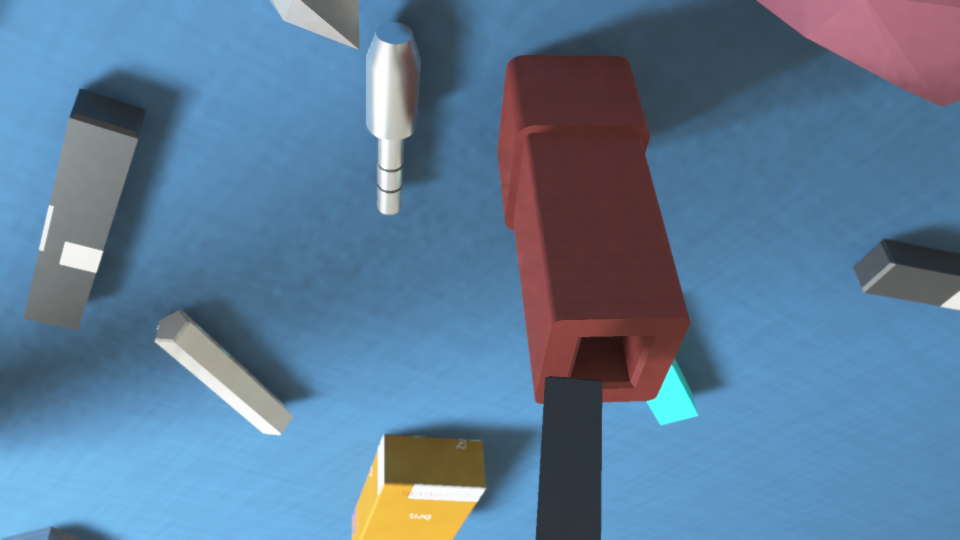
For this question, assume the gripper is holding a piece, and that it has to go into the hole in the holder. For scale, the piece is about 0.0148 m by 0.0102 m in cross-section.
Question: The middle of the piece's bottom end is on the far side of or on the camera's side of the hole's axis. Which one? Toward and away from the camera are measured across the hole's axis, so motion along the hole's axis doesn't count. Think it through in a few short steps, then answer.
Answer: Leading end at (571, 396), hole at (608, 363)
Gap along the axis ≈ 8.2 mm
Pushed straight in, it lands at (565, 358)
Its miss has a component of 11.7 px towards the camera
Scale that way ≈ 2.7 px/mm
Offset = 11.7 / 2.7 = 4.3 mm
=> camera's side
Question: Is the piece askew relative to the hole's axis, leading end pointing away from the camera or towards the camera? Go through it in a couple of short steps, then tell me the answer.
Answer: If it were straight, the piece would be seen about 61° from end-on
It's seen about 59° from end-on
Its rear end leans 61 - 59 = 2° towards the camera, so its leading end points away from the camera
=> away
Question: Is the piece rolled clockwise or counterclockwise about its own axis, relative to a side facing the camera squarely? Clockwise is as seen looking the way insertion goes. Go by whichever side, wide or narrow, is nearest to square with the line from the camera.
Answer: clockwise
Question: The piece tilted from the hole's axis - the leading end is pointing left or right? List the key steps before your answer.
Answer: Leading end at (571, 396)
20 mm back along its center line: (567, 497)
If it were straight, that would be at (587, 498)
The difference has a component of 18.6 px left
At about 5.88 px/mm, that's 18.6 / 5.88 = 3.2 mm
Its rear end leans asin(3.2 / 20) = 9° that way, so its leading end points right
=> right
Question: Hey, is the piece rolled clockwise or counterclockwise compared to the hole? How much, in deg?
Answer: 5° counterclockwise
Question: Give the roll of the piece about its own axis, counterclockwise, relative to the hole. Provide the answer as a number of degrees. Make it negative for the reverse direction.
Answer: +5
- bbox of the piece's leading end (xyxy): [548, 376, 596, 414]
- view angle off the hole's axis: 59°
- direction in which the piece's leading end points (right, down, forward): [0.10, -0.77, 0.63]
